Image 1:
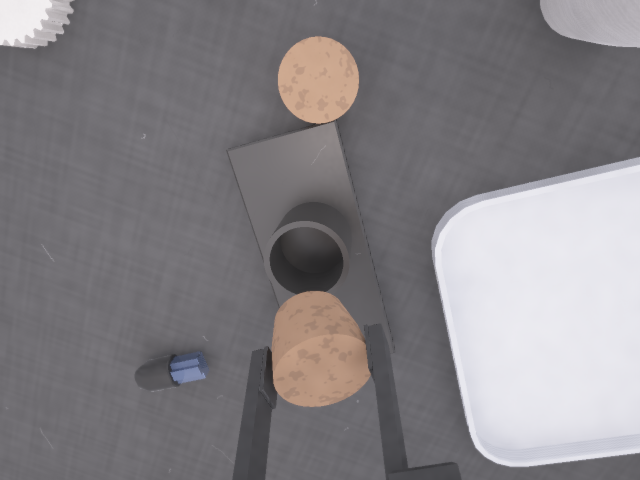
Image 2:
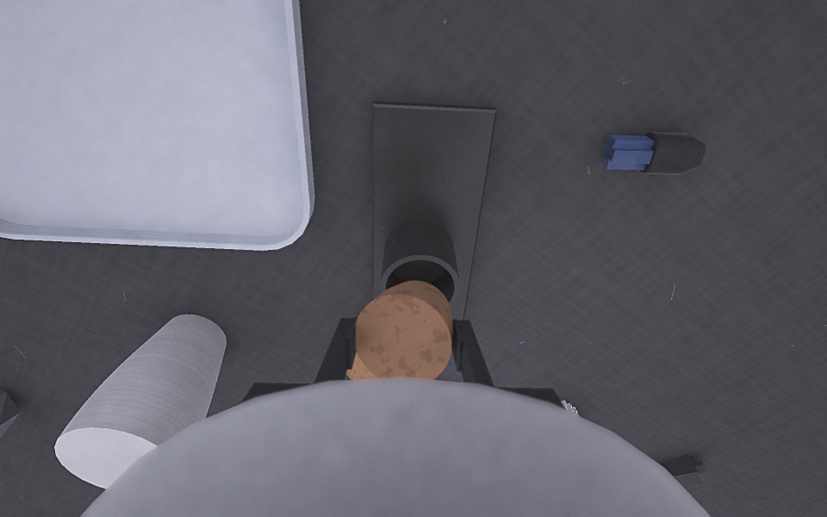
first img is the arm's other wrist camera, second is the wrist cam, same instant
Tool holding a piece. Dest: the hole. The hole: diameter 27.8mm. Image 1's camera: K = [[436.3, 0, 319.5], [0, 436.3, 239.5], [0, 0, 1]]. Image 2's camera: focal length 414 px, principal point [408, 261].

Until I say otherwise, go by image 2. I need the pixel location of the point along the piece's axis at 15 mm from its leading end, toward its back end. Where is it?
[407, 331]

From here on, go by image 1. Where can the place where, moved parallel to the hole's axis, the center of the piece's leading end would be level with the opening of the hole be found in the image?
[318, 284]

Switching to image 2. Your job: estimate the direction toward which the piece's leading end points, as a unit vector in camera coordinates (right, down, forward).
[0.22, -0.25, 0.94]

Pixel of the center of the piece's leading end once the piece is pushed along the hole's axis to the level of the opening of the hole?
[416, 268]

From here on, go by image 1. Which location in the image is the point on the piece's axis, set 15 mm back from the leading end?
[319, 353]

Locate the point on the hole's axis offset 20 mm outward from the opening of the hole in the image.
[298, 284]

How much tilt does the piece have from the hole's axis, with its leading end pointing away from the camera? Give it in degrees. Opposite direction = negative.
-8

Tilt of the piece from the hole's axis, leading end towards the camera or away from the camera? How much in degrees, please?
8 deg towards

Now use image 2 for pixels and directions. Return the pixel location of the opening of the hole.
[420, 288]

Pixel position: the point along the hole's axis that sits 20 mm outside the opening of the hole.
[420, 321]

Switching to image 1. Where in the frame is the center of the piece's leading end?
[309, 319]

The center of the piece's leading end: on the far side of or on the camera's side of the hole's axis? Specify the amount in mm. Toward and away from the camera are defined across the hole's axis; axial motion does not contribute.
7 mm to the far side

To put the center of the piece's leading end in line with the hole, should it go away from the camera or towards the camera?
towards

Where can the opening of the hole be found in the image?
[306, 262]

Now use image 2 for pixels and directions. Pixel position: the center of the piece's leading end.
[417, 313]

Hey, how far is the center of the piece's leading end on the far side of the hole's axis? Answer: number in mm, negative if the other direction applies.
-10

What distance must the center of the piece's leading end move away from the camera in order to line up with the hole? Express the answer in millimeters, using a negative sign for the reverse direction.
10
